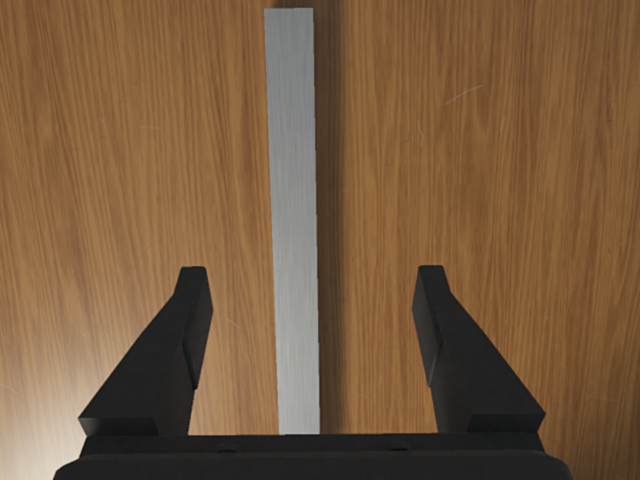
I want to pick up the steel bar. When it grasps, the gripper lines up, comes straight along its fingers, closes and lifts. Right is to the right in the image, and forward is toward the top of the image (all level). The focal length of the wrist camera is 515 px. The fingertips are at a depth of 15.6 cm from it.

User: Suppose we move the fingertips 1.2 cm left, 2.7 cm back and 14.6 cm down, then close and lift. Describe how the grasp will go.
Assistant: It's held firmly, and lifts cleanly.

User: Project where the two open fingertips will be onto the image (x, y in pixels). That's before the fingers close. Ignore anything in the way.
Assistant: (239, 253) and (344, 252)

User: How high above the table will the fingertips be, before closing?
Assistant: 0.8 cm

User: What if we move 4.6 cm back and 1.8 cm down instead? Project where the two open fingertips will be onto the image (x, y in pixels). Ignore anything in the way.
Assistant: (226, 393) and (399, 392)

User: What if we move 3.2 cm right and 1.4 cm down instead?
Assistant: (316, 275) and (503, 274)
